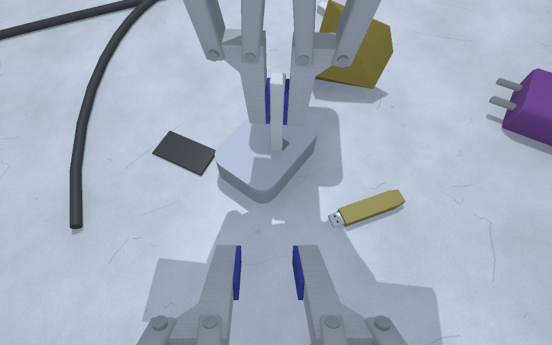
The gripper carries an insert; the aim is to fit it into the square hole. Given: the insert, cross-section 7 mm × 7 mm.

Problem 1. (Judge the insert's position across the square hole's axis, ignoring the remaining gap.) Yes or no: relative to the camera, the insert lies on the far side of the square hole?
No
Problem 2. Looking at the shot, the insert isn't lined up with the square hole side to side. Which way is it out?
Left
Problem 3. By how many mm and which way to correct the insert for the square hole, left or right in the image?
3.0 mm right
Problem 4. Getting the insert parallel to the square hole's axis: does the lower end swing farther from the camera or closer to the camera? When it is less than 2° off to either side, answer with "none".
none
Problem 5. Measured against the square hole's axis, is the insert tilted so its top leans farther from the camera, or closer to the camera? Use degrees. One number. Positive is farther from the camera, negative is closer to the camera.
0
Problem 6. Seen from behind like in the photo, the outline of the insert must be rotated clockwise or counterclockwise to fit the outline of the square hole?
clockwise
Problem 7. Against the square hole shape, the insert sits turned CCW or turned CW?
CCW
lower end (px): (276, 145)
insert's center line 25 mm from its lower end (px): (277, 118)
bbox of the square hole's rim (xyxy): [273, 136, 290, 150]
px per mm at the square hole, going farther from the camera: 1.3
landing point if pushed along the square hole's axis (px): (276, 147)
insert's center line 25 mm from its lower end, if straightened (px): (277, 118)
